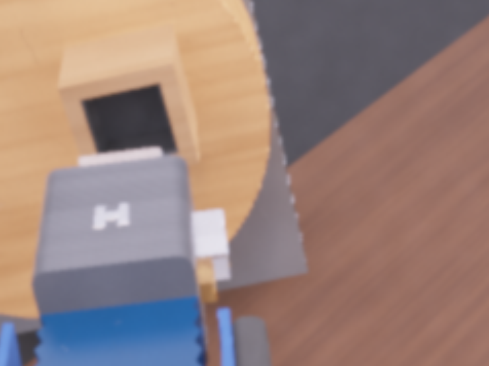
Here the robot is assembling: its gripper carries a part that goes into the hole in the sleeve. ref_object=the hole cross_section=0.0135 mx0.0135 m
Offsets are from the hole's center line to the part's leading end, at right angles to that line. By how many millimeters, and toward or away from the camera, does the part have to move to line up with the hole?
5.0 mm away from the camera.
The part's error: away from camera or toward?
Toward the camera.
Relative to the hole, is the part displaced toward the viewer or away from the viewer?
Toward the viewer
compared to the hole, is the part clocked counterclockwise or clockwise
clockwise
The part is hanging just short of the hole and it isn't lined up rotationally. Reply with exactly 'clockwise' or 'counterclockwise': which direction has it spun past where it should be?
clockwise
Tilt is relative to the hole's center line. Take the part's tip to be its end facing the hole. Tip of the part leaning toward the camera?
Yes
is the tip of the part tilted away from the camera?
no
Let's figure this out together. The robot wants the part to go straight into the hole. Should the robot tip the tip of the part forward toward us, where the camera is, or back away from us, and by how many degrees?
Back away from us, 2 degrees.
